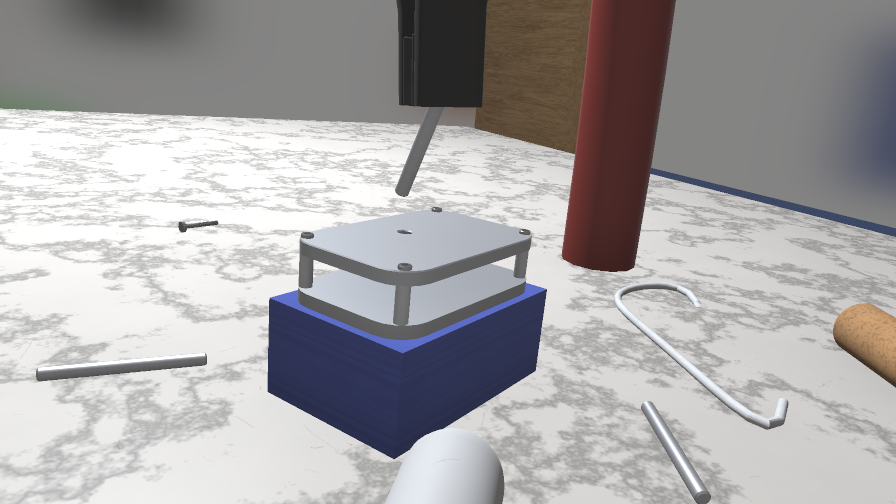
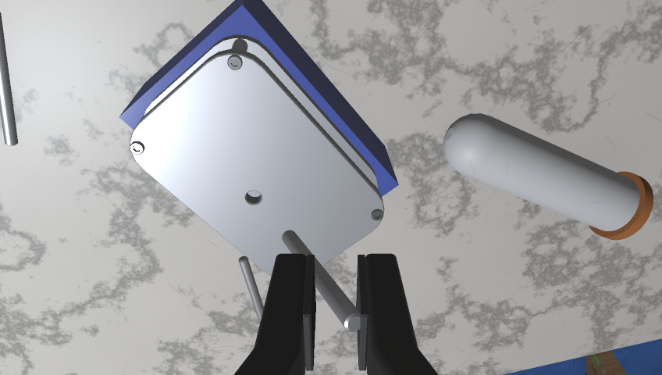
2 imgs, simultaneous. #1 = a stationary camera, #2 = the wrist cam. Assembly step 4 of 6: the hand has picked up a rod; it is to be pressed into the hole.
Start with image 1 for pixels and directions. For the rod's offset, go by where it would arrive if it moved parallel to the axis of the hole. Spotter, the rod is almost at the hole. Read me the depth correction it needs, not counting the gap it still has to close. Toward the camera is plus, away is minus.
-13.2 mm

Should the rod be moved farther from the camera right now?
Yes

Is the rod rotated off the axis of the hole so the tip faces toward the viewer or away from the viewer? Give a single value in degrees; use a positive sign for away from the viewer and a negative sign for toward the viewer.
+14.1

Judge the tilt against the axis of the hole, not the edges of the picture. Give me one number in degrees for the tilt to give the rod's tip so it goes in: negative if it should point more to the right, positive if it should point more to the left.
-16.2°

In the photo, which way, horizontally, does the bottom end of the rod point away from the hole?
Left
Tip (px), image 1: [400, 193]
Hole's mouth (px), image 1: [405, 231]
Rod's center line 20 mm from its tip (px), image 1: [420, 144]
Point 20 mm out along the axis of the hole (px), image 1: [409, 180]
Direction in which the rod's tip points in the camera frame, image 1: [-0.37, 0.80, 0.46]
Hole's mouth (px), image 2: [253, 197]
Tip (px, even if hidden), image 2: [288, 236]
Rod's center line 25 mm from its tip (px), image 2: [311, 266]
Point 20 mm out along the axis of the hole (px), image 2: [249, 229]
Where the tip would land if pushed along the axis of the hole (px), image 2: [288, 208]
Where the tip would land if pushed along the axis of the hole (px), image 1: [397, 240]
